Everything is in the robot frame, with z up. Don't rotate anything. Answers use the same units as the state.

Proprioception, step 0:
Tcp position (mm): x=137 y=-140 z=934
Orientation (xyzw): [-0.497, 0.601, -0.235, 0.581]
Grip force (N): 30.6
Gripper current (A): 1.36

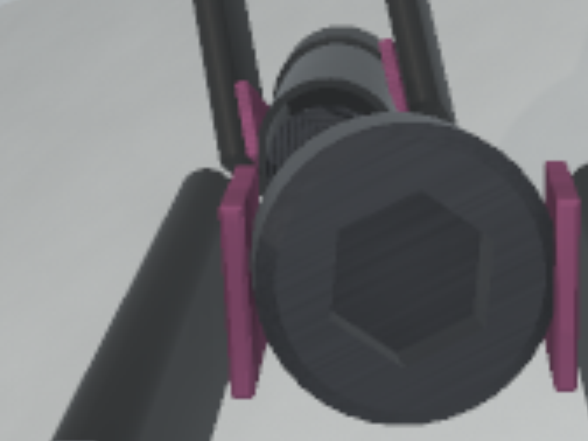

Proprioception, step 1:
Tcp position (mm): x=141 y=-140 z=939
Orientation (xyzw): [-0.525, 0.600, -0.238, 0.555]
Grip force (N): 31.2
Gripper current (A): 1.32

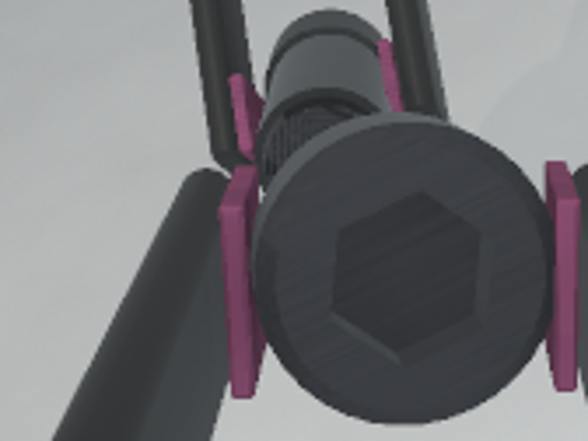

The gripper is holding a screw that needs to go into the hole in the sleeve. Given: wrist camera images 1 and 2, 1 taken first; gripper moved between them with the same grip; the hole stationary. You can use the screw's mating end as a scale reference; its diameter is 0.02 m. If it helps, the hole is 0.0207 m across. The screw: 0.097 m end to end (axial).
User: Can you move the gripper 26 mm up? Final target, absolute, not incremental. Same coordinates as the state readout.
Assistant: x=141 y=-140 z=965

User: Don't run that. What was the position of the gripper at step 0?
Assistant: x=137 y=-140 z=934
